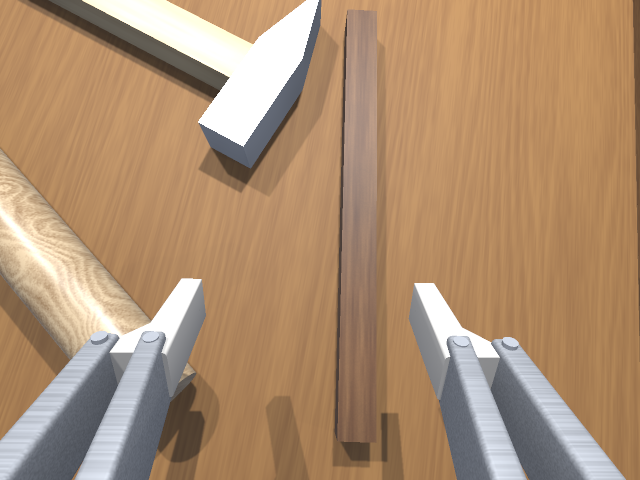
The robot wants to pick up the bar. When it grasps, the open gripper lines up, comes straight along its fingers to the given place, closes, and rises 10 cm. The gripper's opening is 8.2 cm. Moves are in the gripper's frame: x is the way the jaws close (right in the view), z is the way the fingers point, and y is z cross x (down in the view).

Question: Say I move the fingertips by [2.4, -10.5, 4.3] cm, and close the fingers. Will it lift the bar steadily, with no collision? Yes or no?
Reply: No
